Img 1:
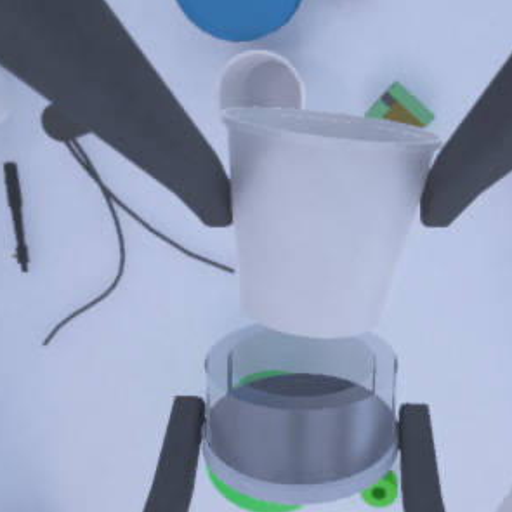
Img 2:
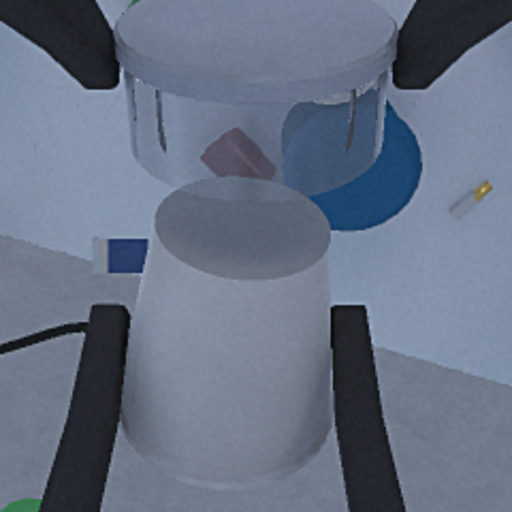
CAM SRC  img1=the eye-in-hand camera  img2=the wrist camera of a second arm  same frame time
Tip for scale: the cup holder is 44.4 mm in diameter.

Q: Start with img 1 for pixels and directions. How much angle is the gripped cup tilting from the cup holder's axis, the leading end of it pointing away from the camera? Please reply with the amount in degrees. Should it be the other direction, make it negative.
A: 2
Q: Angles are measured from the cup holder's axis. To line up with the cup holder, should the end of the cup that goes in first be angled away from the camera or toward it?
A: toward
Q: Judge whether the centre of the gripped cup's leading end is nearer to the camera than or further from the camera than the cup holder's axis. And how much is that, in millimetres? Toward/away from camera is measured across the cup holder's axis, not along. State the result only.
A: 7.5 mm nearer
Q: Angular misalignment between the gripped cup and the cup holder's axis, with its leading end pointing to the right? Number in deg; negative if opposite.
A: -5
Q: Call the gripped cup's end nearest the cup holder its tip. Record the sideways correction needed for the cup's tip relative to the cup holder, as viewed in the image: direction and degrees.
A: Right, 5°
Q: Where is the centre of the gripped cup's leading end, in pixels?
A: [311, 302]
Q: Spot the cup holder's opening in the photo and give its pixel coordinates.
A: [302, 357]
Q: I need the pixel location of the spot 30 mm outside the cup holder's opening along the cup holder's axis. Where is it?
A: [303, 261]
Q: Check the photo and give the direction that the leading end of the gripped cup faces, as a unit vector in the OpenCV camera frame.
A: [-0.11, 0.96, 0.25]
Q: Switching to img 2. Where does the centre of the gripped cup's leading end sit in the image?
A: [243, 222]
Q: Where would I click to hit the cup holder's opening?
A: [256, 130]
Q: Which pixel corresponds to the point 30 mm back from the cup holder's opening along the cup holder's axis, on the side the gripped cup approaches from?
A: [256, 236]
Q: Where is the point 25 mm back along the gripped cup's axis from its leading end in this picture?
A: [234, 308]
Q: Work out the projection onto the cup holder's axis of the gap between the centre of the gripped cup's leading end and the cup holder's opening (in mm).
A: 20.3
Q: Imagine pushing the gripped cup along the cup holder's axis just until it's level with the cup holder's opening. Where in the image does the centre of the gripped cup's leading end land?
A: [242, 146]
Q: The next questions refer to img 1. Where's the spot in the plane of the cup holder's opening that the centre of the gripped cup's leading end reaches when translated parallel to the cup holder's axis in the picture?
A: [310, 369]
